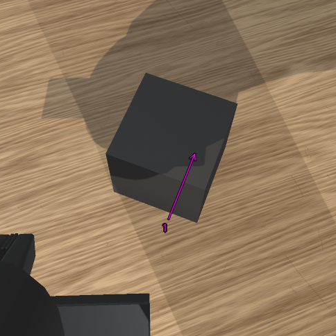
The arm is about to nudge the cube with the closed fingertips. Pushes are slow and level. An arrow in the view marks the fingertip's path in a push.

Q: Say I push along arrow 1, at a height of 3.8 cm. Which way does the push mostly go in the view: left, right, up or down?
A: up

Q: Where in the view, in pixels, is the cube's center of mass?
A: (172, 150)

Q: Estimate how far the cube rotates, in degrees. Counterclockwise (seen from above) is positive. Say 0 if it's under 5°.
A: 32
